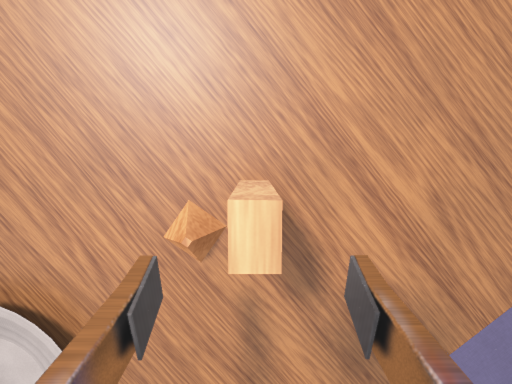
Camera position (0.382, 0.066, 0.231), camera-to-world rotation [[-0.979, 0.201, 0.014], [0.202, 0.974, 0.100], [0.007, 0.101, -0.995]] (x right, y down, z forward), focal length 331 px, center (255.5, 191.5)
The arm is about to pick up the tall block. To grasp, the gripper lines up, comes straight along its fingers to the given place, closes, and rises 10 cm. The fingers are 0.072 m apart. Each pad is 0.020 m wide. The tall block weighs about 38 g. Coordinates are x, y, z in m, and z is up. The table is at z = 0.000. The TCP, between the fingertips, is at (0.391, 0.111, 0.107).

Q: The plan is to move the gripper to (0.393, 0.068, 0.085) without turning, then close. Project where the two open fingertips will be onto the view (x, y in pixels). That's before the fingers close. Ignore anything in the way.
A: (147, 168) and (310, 167)

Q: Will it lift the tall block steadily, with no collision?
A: Yes.

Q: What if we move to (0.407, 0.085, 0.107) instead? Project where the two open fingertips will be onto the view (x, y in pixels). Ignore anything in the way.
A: (102, 221) and (292, 220)

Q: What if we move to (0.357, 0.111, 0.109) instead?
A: (245, 261) and (434, 260)

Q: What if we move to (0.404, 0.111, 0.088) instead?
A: (144, 266) and (306, 266)
